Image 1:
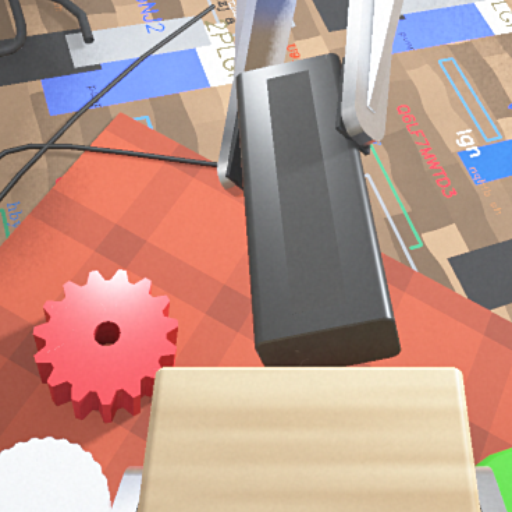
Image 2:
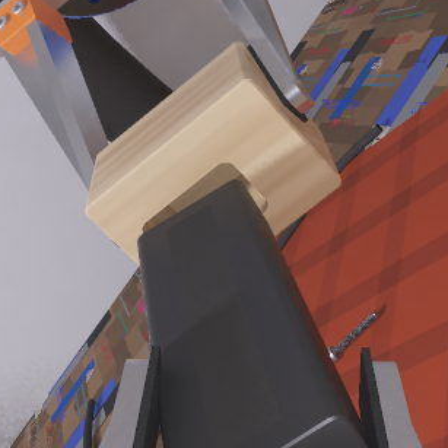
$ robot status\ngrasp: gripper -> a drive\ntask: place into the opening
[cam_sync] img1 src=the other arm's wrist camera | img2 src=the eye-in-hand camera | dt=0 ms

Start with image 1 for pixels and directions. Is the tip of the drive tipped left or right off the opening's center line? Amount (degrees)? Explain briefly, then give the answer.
Tip at (330, 350)
50 mm back along its center line: (303, 167)
If it were straight, that would be at (326, 161)
The difference has a component of 22.7 px left
At about 4.03 px/mm, that's 22.7 / 4.03 = 5.6 mm
Its tail end leans asin(5.6 / 50) = 6° that way, so its tip points right
Answer: 6° right

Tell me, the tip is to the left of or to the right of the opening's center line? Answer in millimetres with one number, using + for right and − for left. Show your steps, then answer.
Tip at (330, 350), opening at (335, 413)
Gap along the axis ≈ 12.1 mm
Pushed straight in, it lands at (331, 408)
Its miss has a component of 4.7 px left
Scale that way ≈ 5.09 px/mm
Offset = 4.7 / 5.09 = 0.9 mm
Answer: -0.9

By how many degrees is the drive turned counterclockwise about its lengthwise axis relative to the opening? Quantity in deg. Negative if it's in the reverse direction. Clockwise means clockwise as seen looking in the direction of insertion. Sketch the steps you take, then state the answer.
Across its tip, its midline runs from (262, 364) to (398, 337)
Matched to the opening, that would run from (260, 358) to (398, 343)
So it's rolled about 11° clockwise
Answer: -11

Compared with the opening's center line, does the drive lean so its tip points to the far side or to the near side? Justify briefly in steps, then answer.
Tip at (330, 350)
50 mm back along its center line: (303, 167)
If it were straight, that would be at (326, 161)
The difference has a component of 4.3 px to the far side
At about 2.54 px/mm, that's 4.3 / 2.54 = 1.7 mm
Its tail end leans asin(1.7 / 50) = 2° that way, so its tip points to the near side
Answer: Near side

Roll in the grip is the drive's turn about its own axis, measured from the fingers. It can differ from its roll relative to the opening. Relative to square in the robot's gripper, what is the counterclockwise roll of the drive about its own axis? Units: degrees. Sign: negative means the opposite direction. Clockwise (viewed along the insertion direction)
+29

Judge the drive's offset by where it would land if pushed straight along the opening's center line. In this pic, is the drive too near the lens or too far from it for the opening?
Too near

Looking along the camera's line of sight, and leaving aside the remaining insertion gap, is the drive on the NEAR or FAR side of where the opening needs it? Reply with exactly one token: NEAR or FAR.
NEAR
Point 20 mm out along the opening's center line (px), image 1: (333, 321)
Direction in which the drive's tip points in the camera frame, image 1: [0.11, 0.74, -0.66]
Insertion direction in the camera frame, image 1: [0.00, 0.77, -0.63]
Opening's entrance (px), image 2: (205, 217)
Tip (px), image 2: (203, 234)
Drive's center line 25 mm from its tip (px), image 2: (221, 292)
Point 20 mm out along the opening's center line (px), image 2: (208, 261)
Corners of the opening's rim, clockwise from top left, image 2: (137, 228), (226, 157), (272, 206), (184, 275)
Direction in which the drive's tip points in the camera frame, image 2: [-0.19, -0.24, 0.95]
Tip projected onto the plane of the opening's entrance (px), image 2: (202, 209)
